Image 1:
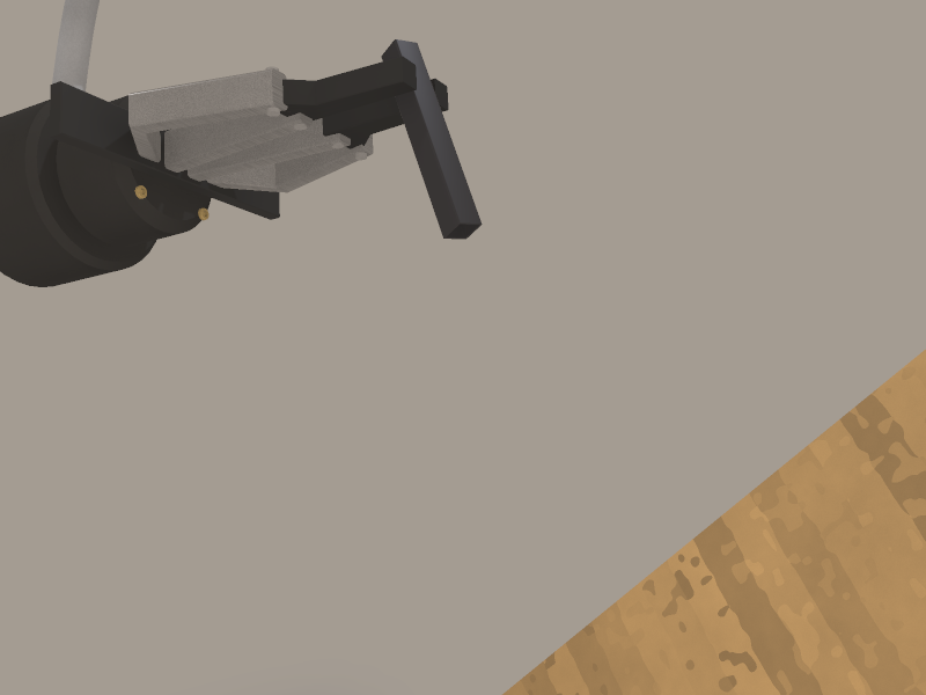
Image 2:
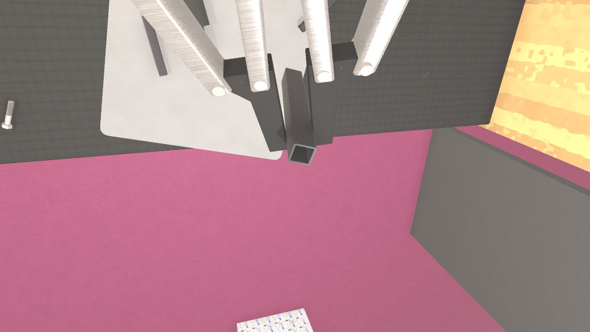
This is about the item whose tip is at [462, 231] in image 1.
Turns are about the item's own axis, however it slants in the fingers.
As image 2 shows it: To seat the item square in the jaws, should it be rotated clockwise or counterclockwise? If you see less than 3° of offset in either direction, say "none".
Counterclockwise

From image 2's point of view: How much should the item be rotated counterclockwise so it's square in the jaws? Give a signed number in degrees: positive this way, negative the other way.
23.7
